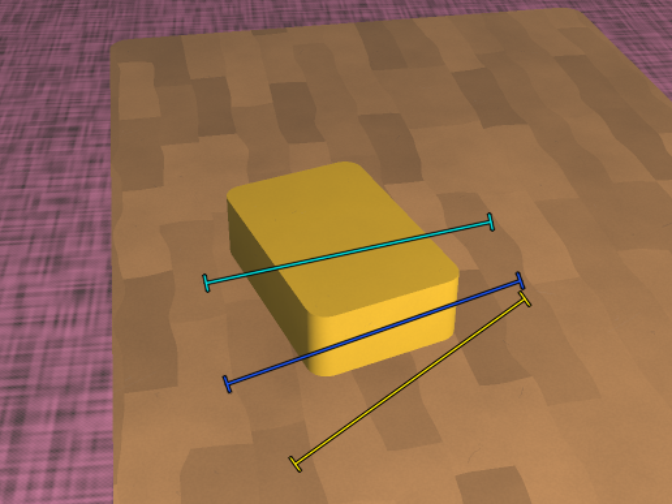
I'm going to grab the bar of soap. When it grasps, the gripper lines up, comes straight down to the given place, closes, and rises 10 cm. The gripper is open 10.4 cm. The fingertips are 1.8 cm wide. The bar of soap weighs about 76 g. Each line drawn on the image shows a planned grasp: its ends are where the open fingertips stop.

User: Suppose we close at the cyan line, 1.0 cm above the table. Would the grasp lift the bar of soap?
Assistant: Yes
